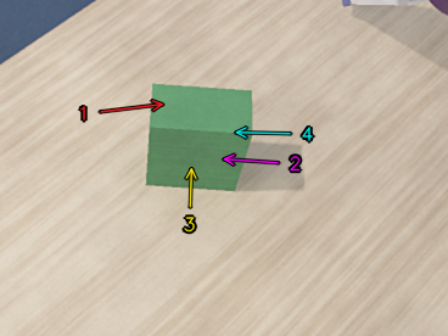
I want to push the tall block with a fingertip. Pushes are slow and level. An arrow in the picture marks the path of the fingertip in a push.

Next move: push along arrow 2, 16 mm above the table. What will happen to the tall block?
It slides along with almost no turn.
